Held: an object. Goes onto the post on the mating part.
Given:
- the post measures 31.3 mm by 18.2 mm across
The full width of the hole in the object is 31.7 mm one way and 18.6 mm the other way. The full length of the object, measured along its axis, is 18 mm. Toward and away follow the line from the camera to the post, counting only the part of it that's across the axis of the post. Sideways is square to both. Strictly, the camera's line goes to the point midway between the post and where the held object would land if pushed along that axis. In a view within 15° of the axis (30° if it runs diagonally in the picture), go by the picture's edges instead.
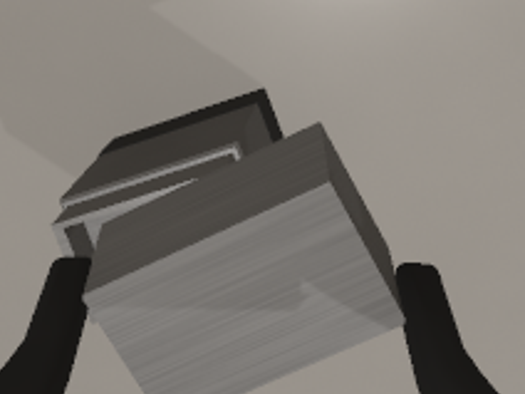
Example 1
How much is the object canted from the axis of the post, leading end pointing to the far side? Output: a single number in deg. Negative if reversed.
-3
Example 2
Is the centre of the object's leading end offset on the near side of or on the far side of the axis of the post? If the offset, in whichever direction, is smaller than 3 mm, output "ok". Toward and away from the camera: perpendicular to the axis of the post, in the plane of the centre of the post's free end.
Near side
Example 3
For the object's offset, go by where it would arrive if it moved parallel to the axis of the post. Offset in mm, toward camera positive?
13.2 mm
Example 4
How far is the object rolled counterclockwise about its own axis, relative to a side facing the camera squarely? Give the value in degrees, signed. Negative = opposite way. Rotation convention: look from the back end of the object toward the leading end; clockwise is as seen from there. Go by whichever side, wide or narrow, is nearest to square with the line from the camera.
28
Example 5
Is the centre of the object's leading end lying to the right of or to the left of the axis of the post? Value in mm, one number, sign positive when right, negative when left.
11.7
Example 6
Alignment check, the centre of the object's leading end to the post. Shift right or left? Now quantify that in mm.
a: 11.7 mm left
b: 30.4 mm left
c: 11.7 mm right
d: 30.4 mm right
a
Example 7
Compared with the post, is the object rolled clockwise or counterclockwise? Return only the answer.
Counterclockwise
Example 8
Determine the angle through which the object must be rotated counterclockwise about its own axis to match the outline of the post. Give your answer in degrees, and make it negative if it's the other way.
-6
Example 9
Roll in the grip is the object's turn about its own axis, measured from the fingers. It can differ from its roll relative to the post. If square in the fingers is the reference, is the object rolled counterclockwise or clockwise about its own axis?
Counterclockwise
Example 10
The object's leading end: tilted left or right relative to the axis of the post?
Left
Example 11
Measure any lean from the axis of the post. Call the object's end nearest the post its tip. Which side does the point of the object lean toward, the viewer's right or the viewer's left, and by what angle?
The viewer's left, 11°
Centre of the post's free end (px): (156,248)
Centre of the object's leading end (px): (245,234)
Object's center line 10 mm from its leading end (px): (245,273)
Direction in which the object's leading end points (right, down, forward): [0.01, -0.27, 0.96]
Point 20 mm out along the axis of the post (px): (121,310)
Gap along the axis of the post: 8.4 mm
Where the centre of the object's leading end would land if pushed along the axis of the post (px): (253,212)
